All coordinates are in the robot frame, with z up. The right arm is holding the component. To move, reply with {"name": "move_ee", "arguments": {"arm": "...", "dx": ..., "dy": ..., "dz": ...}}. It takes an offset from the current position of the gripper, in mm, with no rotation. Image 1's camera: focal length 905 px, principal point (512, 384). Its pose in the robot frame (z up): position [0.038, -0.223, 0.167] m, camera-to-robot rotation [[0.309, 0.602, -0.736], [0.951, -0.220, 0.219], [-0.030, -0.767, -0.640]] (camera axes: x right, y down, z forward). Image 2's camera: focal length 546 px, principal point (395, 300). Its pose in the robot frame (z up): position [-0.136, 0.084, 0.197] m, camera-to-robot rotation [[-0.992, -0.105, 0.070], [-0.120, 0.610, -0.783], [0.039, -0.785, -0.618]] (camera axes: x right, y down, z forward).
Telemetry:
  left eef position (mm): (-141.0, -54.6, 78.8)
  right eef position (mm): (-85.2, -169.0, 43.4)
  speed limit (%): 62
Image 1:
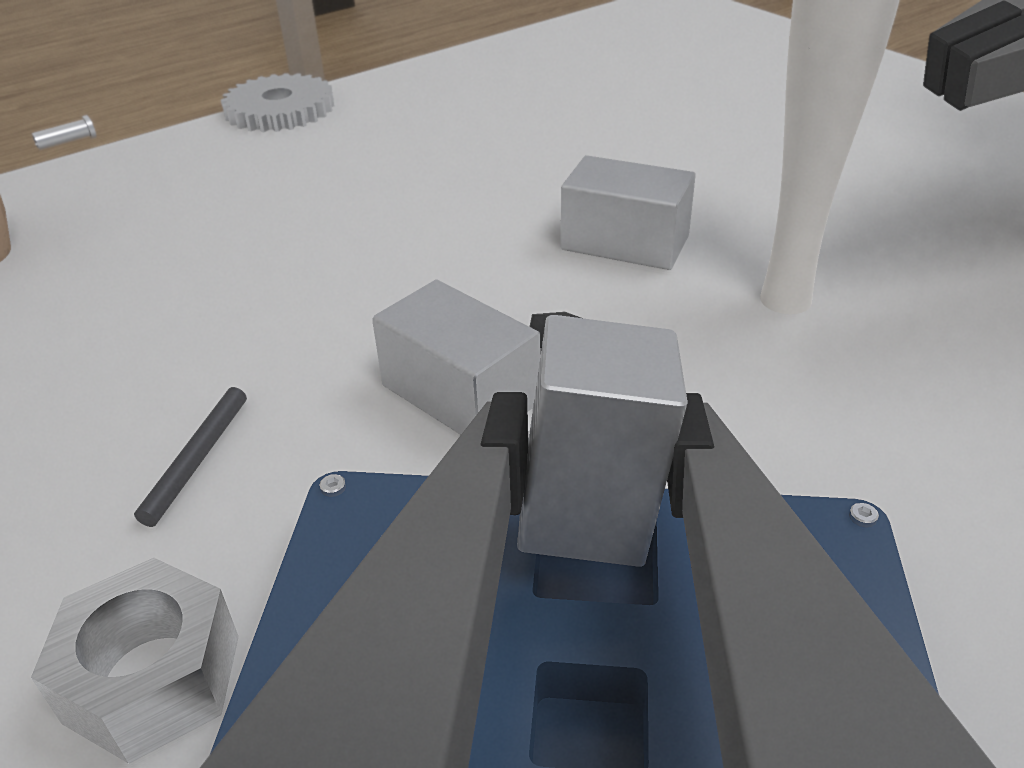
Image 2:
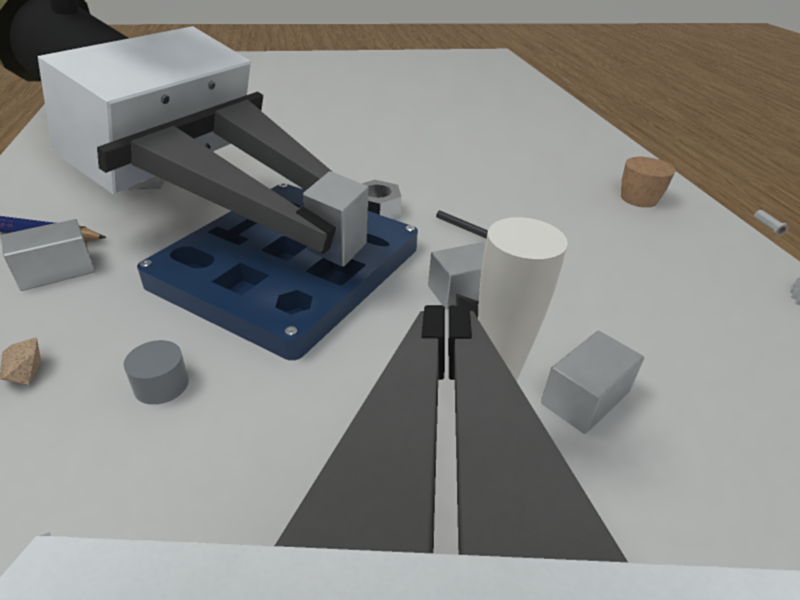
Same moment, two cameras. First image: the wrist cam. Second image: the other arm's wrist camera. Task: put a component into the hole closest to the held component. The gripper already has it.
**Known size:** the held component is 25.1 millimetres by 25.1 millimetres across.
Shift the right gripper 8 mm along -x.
{"name": "move_ee", "arguments": {"arm": "right", "dx": -8.0, "dy": 0.0, "dz": 0.0}}

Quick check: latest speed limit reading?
62%

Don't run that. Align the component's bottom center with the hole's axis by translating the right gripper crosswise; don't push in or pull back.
{"name": "move_ee", "arguments": {"arm": "right", "dx": 0.2, "dy": 3.8, "dz": 0.0}}
